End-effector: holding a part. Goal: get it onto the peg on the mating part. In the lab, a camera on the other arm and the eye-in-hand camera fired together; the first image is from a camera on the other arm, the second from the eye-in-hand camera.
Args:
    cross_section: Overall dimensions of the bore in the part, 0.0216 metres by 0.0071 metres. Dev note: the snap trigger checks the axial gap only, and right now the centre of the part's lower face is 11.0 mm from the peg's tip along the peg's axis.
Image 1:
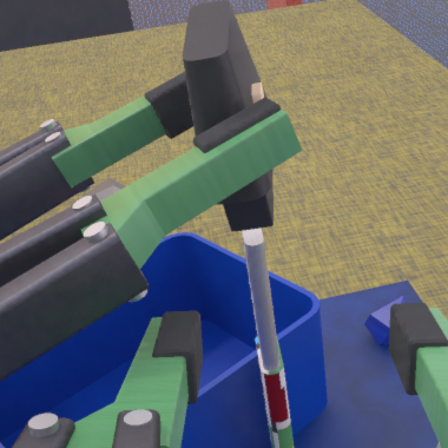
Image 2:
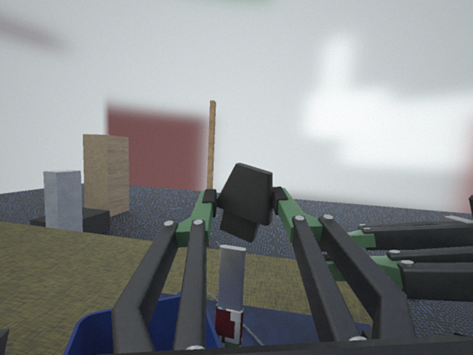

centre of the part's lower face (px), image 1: (252, 197)
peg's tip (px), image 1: (251, 227)
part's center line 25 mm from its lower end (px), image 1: (232, 123)
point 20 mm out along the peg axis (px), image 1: (242, 164)
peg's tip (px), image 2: (232, 247)
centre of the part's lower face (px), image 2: (237, 233)
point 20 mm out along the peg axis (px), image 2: (234, 221)
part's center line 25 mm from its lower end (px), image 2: (245, 202)
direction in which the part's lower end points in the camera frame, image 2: [-0.22, 0.94, 0.26]
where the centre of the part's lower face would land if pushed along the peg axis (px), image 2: (236, 247)
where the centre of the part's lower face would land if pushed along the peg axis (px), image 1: (257, 231)
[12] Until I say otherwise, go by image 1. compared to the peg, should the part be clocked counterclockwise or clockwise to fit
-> counterclockwise
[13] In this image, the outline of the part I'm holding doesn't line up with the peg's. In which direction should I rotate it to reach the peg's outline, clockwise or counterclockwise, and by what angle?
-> Counterclockwise, 9°.
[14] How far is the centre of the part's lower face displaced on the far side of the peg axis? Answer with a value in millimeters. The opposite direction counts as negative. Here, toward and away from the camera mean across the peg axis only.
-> -2.6
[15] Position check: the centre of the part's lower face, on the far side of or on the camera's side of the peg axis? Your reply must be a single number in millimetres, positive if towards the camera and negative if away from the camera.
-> 2.6
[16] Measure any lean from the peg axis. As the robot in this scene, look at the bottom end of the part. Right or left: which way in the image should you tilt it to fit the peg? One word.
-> left
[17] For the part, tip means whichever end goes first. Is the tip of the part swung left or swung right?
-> It's swung right.
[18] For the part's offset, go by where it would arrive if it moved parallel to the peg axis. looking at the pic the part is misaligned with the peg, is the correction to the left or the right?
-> to the left
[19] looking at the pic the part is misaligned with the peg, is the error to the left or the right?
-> to the right
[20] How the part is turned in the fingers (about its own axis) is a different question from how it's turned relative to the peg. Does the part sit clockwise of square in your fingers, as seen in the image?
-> Yes
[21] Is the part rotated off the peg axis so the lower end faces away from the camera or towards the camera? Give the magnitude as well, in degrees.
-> 12° away
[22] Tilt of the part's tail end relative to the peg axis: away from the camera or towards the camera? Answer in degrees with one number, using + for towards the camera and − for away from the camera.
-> 12
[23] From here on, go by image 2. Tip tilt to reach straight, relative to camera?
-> 9° toward the camera.
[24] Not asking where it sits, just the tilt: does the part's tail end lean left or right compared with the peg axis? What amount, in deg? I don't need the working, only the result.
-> 10° right
